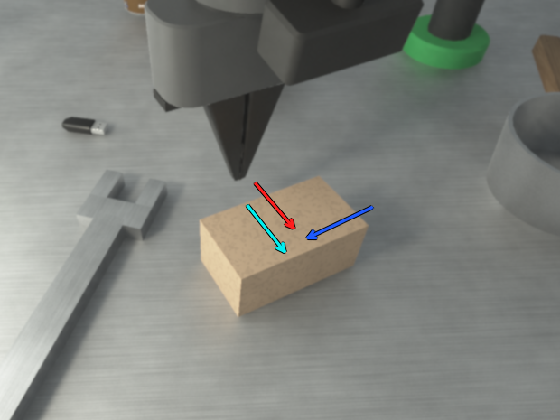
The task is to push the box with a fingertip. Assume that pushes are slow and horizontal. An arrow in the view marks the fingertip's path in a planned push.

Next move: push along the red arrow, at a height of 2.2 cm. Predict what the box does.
It slides, and turns clockwise by about 10° (seen from above).
